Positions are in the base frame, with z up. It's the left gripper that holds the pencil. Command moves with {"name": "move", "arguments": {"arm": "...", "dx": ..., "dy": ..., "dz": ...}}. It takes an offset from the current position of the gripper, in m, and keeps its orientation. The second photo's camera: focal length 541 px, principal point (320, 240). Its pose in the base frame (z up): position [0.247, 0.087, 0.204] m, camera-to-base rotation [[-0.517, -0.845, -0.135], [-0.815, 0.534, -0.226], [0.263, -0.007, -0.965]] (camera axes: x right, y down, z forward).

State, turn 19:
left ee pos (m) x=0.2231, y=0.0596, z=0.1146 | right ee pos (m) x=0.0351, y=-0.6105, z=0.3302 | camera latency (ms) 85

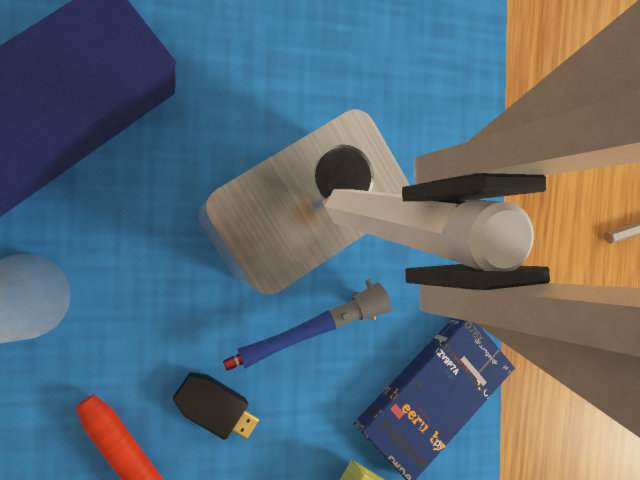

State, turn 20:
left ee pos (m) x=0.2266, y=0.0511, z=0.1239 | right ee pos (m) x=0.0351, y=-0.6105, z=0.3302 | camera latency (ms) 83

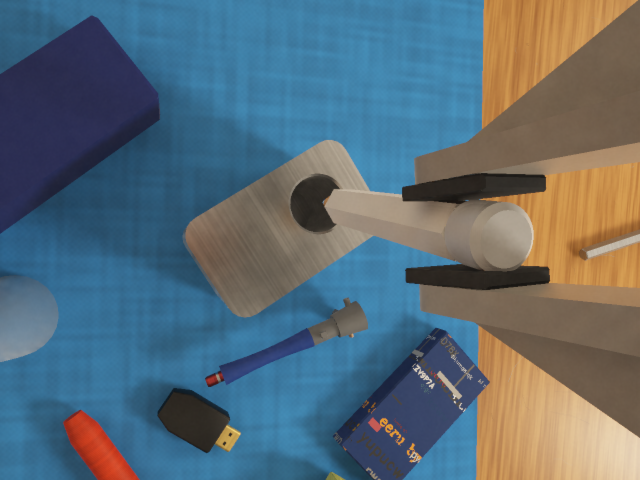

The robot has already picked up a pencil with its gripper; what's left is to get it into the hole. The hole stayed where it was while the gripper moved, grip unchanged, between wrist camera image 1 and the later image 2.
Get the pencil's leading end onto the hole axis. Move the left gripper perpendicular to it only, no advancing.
{"name": "move", "arguments": {"arm": "left", "dx": -0.0003, "dy": -0.0012, "dz": 0.0000}}
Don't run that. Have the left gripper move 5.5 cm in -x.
{"name": "move", "arguments": {"arm": "left", "dx": -0.0550, "dy": 0.0000, "dz": 0.0000}}
